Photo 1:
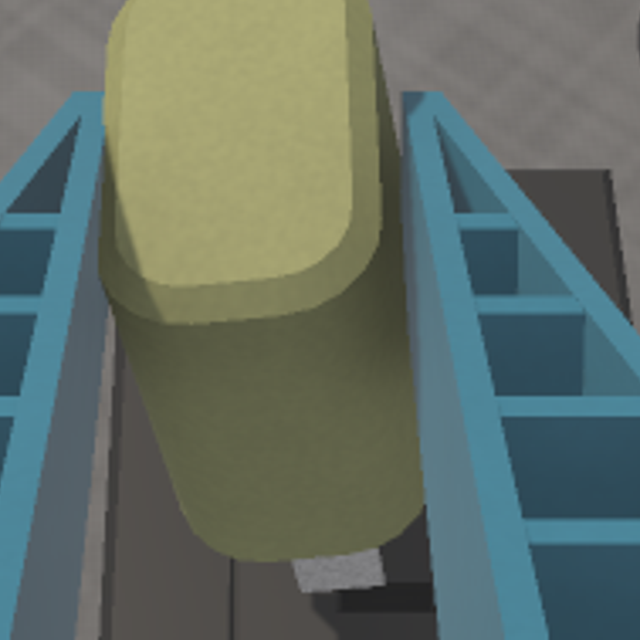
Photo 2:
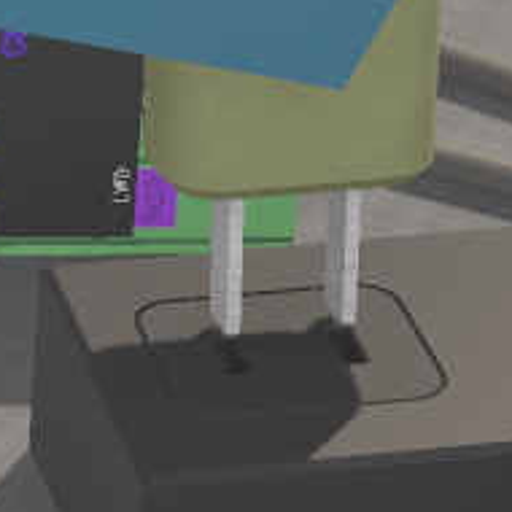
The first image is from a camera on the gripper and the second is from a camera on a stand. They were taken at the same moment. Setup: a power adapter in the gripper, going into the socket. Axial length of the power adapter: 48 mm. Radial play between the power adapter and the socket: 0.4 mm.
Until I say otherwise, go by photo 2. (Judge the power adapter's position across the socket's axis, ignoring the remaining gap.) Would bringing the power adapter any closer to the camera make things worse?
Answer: No
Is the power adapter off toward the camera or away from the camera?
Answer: away from the camera
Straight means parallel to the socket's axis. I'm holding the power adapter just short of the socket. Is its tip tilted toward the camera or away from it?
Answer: Toward the camera.
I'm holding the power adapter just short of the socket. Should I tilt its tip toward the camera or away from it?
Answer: Away from the camera.
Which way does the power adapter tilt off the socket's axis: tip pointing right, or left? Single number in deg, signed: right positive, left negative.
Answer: 3.3
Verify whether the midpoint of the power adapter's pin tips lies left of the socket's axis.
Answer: yes
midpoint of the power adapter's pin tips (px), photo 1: (340, 505)
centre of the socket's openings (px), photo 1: (383, 517)
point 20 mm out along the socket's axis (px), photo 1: (392, 370)
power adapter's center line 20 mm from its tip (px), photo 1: (301, 359)
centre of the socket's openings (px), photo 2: (289, 349)
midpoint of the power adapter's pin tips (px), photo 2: (282, 320)
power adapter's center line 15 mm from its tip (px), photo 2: (286, 188)
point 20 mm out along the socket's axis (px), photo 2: (305, 184)
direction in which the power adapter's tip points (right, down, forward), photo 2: [0.01, 0.91, 0.41]
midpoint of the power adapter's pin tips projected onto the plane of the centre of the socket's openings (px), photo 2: (281, 332)
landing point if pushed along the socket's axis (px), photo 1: (340, 515)
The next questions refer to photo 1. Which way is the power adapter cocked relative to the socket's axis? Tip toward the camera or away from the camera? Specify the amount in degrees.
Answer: 0.9 degrees away
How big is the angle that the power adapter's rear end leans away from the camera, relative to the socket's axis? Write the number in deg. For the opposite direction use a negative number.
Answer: -0.9
